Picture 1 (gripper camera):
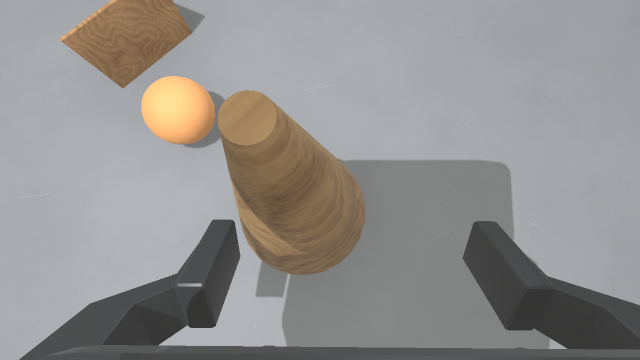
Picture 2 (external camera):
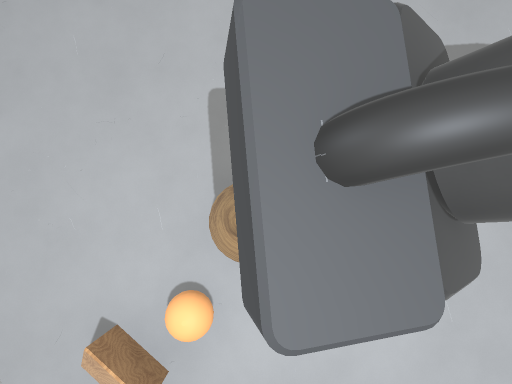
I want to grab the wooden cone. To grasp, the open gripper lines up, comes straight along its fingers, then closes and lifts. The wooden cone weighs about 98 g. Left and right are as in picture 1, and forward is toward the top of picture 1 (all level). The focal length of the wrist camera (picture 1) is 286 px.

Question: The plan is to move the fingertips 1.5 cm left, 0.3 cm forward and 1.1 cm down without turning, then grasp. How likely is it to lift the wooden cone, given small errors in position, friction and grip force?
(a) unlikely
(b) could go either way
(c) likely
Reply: b

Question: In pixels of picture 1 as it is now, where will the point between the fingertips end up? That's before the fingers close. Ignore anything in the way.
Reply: [307, 230]

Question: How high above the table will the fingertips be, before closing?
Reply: 5.0 cm
